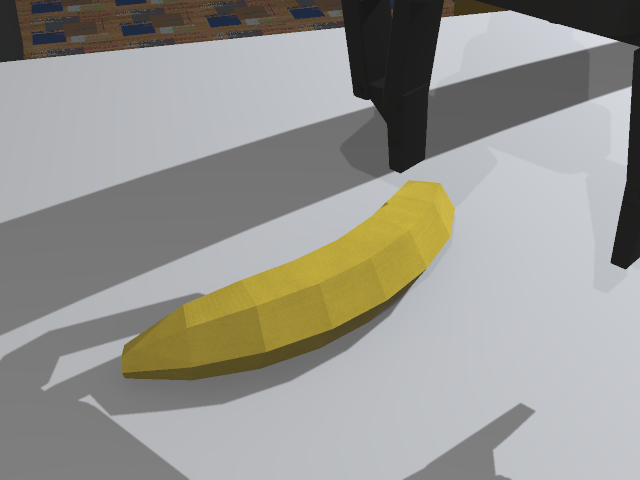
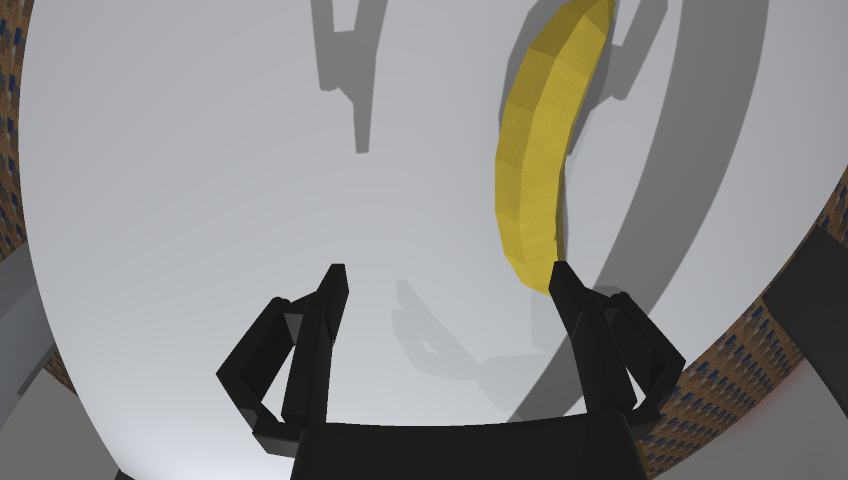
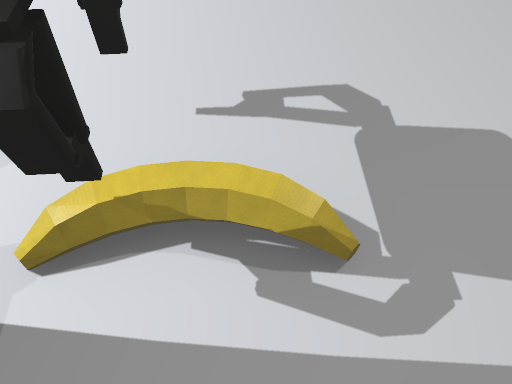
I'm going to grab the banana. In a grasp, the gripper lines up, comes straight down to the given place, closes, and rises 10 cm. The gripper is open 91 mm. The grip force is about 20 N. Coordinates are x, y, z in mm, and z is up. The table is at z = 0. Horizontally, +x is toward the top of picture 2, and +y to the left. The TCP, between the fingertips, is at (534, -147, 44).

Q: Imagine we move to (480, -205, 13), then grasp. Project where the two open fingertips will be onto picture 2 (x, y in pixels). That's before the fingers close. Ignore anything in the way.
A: (463, 320) and (600, 312)

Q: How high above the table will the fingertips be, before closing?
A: 13 mm

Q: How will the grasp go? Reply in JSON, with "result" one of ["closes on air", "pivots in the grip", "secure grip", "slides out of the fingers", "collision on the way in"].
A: {"result": "closes on air"}

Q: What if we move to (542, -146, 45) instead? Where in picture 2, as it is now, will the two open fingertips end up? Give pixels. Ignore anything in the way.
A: (340, 264) and (552, 262)

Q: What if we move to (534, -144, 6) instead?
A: (354, 235) and (524, 234)

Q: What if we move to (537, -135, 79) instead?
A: (296, 327) and (547, 326)

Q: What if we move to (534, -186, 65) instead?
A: (436, 311) and (642, 301)
